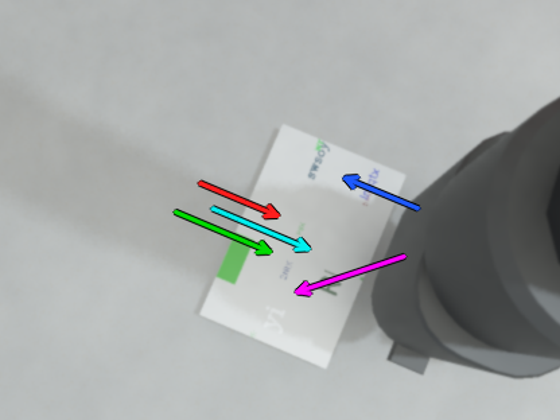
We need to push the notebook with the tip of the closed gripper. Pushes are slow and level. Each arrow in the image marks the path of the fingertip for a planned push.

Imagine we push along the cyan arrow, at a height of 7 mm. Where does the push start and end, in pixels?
From [213, 208] to [307, 248]

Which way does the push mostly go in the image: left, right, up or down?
right

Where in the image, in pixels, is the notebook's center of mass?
[303, 245]

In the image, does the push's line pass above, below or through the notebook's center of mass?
Through it

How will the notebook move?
It slides along with almost no turn.
